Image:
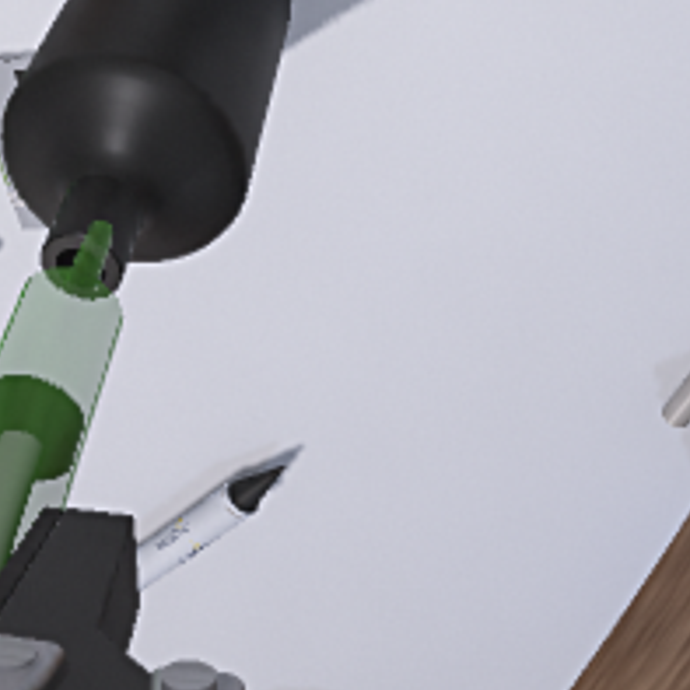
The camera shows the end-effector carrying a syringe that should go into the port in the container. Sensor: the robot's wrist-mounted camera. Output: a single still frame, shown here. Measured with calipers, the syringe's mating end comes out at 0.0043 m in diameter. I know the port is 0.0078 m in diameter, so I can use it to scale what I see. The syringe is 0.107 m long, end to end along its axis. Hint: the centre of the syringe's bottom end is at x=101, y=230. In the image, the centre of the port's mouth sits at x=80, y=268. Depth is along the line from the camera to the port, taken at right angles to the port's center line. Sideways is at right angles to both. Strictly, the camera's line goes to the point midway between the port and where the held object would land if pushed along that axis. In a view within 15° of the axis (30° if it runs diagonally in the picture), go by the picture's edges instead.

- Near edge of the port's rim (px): x=87, y=250
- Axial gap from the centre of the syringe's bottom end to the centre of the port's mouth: 0.1 mm
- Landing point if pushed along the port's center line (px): x=102, y=229
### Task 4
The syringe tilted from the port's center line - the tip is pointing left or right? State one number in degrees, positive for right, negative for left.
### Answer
0
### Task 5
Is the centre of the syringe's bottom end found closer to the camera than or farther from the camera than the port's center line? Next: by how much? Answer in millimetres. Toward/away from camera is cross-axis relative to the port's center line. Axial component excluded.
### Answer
Closer, 8.9 mm
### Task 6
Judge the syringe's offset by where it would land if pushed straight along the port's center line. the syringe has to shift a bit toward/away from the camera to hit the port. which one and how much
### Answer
away, 8.9 mm
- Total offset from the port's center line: 8.9 mm
